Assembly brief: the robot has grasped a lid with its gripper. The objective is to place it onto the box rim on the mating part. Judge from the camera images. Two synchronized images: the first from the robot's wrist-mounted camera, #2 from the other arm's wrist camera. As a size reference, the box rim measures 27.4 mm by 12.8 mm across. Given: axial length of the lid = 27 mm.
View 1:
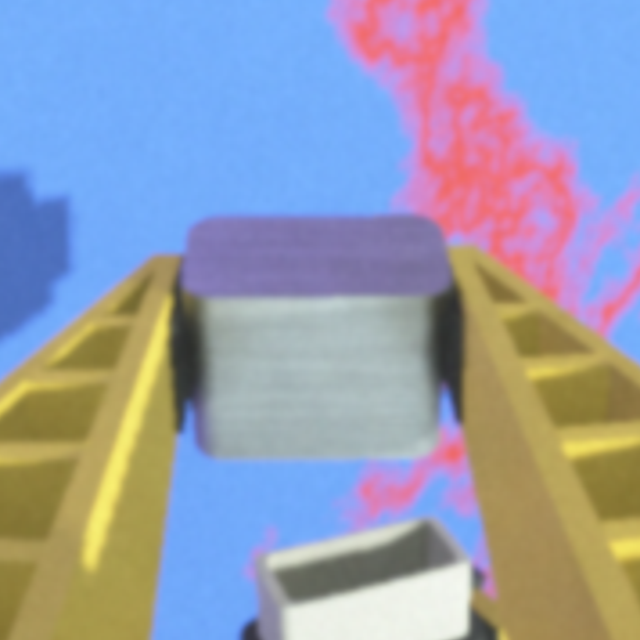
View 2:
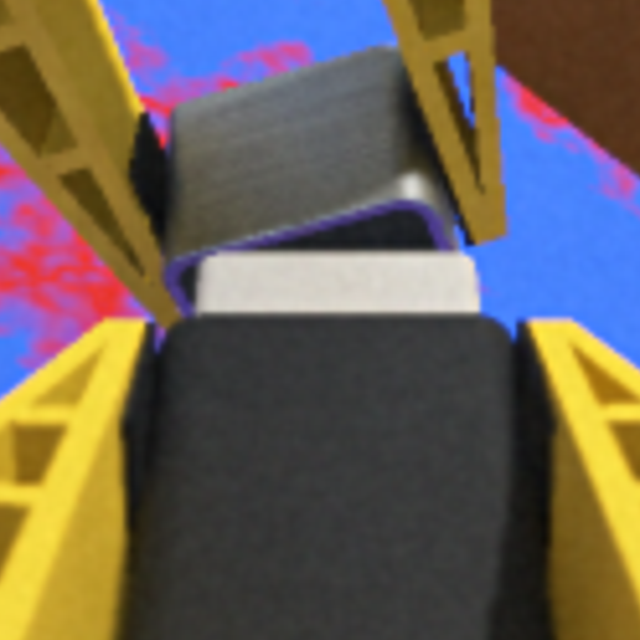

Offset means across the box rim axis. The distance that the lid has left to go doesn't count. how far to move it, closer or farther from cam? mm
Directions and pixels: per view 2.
closer, 10 mm
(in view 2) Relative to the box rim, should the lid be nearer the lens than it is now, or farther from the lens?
Nearer
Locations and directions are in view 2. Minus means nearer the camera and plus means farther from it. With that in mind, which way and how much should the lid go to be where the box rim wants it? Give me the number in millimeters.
-10 mm
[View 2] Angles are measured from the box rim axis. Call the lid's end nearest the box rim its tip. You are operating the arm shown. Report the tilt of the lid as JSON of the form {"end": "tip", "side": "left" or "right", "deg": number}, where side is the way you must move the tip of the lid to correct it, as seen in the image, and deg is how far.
{"end": "tip", "side": "left", "deg": 3}
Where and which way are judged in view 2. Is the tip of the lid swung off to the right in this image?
Yes.
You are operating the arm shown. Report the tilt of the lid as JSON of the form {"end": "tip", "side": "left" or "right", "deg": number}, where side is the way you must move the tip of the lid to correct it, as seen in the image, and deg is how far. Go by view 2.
{"end": "tip", "side": "left", "deg": 3}
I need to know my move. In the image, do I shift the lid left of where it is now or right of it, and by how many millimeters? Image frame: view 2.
Right of it, 3 mm
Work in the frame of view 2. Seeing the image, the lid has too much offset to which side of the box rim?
The left
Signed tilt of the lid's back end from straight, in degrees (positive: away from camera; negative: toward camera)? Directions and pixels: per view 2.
-11°
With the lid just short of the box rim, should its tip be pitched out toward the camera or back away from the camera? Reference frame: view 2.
Out toward the camera
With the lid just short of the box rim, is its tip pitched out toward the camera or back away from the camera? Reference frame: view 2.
Back away from the camera
